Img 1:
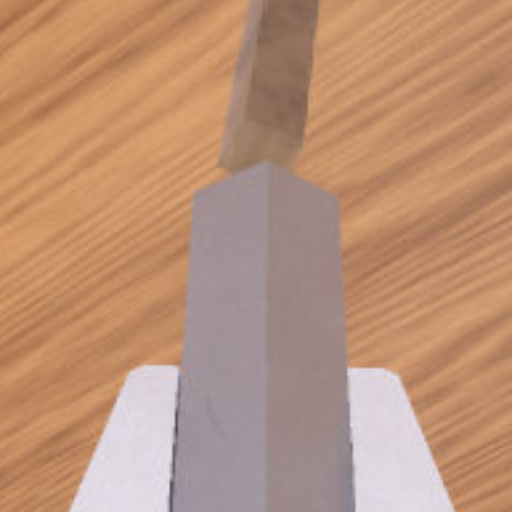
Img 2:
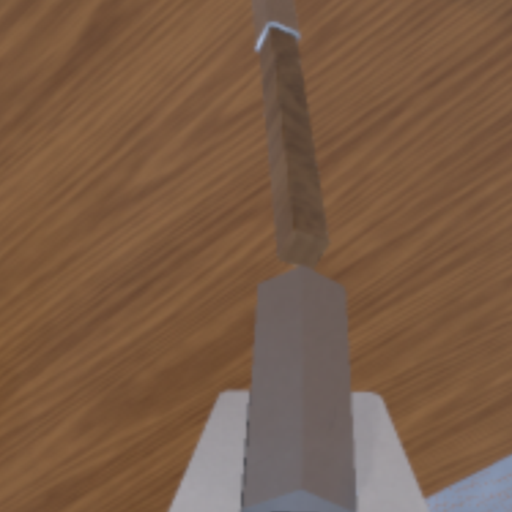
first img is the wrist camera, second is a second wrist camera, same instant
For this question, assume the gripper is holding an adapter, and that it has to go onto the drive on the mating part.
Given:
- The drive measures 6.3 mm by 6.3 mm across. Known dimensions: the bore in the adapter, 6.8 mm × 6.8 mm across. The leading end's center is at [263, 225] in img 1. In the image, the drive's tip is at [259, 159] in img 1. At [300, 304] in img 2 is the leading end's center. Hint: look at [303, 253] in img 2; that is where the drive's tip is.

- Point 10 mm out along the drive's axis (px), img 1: [250, 219]
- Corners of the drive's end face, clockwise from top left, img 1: [246, 126], [297, 150], [272, 191], [222, 168]
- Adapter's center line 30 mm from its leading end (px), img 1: [262, 475]
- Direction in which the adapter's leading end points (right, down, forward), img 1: [0.06, -0.62, 0.78]
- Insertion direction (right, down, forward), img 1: [0.14, -0.58, 0.80]
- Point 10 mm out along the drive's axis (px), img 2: [308, 293]
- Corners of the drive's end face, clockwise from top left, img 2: [296, 235], [326, 246], [311, 271], [281, 260]
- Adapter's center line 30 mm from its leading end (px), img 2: [299, 452]
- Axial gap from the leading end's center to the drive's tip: 12 mm
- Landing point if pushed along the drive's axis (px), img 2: [295, 256]
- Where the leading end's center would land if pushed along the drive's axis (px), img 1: [273, 155]
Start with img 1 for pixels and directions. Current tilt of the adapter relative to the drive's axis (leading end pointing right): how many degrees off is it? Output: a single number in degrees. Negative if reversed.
-5
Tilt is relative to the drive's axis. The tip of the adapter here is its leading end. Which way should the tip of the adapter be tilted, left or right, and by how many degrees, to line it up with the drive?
Right, 5 degrees
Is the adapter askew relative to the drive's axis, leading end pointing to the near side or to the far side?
Near side
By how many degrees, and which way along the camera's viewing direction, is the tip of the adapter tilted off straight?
2° toward the camera
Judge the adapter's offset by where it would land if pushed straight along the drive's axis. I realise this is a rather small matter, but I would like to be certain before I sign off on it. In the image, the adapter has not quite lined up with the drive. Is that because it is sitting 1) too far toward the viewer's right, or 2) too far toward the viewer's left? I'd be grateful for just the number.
1
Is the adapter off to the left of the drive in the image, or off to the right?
It's off to the right.
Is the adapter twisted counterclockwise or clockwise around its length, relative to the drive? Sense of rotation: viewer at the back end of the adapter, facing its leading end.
Counterclockwise
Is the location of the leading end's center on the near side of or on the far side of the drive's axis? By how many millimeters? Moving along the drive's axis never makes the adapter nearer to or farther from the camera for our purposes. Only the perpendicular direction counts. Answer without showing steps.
Near side, 1 mm
